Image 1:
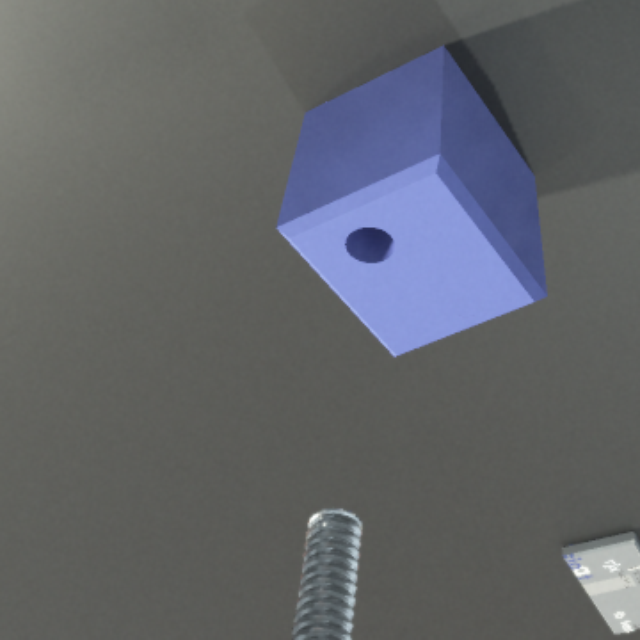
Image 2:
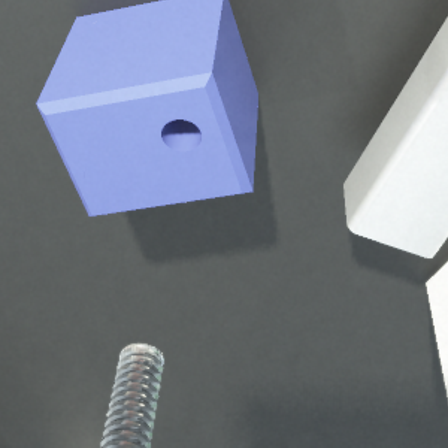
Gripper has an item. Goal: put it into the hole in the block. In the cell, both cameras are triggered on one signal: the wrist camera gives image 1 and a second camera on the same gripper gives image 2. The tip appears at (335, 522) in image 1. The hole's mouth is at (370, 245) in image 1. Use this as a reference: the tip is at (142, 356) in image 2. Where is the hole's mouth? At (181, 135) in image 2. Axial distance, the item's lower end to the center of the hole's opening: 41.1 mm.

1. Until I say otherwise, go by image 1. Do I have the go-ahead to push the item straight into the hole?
Yes. It's lined up and straight, so guide it straight in.
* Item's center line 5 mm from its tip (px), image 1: (329, 570)
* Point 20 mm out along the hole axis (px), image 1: (356, 359)
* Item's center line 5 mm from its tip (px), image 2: (135, 395)
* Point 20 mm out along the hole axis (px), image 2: (164, 225)
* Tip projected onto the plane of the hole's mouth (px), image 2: (183, 136)
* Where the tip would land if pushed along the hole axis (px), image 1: (369, 243)
